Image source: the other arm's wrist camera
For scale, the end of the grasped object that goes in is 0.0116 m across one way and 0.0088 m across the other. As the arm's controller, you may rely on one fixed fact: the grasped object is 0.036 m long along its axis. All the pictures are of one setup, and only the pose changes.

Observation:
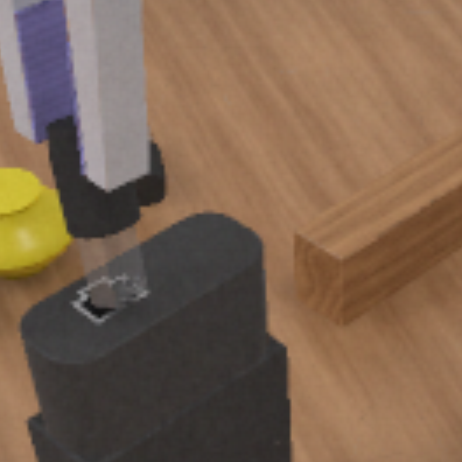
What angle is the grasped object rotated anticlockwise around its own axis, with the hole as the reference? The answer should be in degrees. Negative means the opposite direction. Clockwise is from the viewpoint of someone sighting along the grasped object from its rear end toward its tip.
18.0

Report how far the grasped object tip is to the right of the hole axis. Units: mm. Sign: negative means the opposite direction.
2.3

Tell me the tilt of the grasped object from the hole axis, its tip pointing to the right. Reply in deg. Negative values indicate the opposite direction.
3.0

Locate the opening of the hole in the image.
[110, 298]

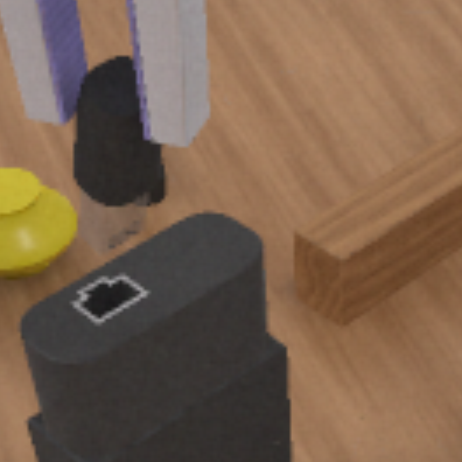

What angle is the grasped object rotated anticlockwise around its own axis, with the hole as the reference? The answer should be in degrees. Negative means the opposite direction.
1.9

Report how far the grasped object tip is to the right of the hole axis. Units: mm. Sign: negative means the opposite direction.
2.8

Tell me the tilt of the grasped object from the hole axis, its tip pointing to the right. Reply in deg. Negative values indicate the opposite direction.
-9.6

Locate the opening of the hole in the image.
[110, 298]

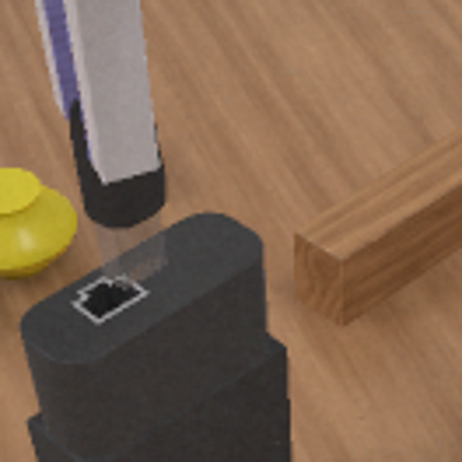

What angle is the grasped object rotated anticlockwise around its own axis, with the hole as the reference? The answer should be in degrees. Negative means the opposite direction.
0.1

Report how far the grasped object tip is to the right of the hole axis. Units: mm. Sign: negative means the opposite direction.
6.4

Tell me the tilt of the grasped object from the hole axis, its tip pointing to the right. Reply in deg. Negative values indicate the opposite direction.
0.2

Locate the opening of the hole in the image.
[110, 298]

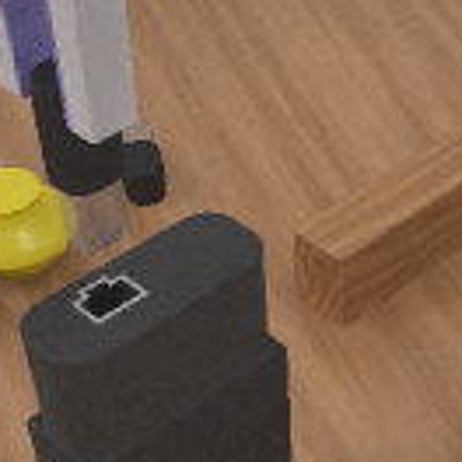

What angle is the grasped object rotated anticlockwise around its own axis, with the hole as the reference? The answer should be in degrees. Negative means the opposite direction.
0.0

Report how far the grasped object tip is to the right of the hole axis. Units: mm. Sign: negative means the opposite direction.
0.0

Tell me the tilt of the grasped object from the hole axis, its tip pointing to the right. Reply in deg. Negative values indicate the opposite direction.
0.0

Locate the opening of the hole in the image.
[110, 298]

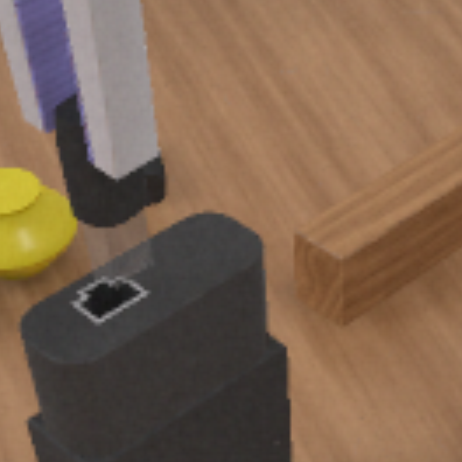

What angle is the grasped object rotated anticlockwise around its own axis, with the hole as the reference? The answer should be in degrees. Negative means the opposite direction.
8.0

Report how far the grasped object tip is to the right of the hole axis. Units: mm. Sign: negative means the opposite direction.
4.0

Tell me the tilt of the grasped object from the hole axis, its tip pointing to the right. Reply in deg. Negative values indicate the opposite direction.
1.8

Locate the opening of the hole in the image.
[110, 298]

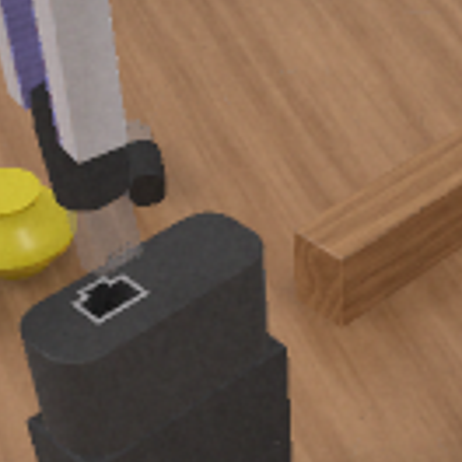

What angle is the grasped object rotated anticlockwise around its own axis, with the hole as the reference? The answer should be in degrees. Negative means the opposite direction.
1.9

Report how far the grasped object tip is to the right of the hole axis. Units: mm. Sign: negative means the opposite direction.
2.0

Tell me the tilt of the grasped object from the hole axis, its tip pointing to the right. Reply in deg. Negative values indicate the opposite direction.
4.9

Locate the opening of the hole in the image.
[110, 298]

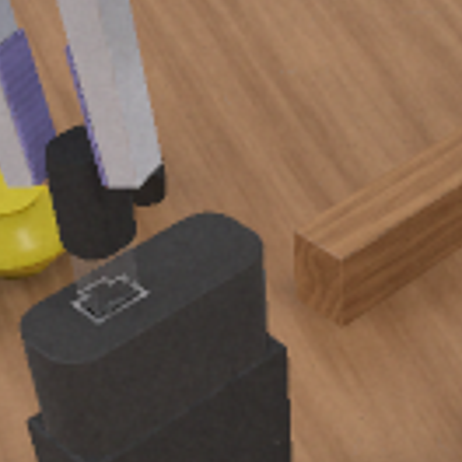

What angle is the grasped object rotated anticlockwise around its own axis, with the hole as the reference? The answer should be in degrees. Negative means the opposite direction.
1.7

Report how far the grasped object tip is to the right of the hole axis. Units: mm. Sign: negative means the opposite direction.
0.0

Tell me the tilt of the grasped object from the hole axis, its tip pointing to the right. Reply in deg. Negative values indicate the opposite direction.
0.2

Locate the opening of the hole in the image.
[110, 298]

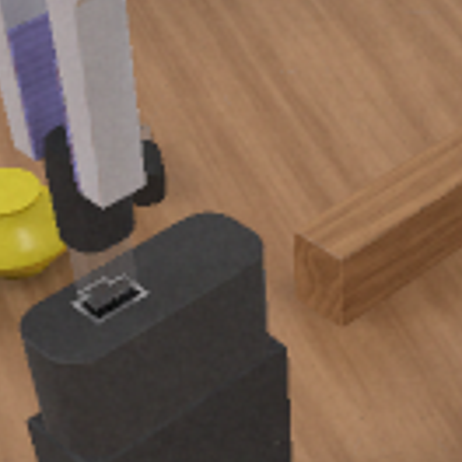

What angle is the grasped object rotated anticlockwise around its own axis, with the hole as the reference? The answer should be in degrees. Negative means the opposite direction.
0.0

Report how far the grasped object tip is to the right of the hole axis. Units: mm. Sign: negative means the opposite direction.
-0.2

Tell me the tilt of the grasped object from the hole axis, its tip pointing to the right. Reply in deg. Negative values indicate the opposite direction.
-0.1

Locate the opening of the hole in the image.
[110, 298]
